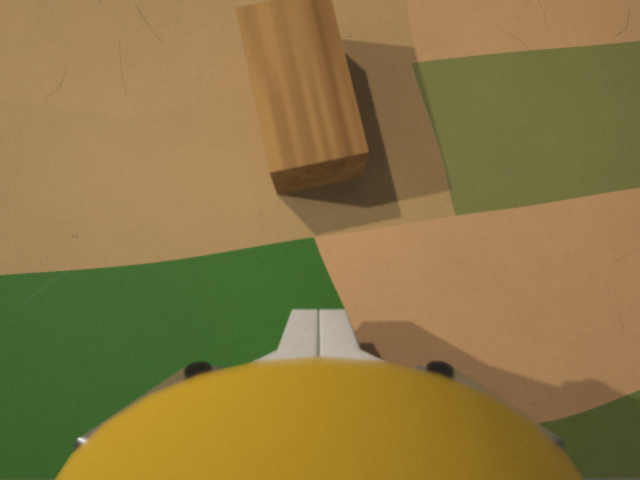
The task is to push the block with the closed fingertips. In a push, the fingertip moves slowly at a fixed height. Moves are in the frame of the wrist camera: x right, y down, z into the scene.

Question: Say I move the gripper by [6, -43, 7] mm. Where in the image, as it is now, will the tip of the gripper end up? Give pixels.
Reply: [344, 159]

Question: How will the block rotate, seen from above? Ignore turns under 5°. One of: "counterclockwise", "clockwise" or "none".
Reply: counterclockwise
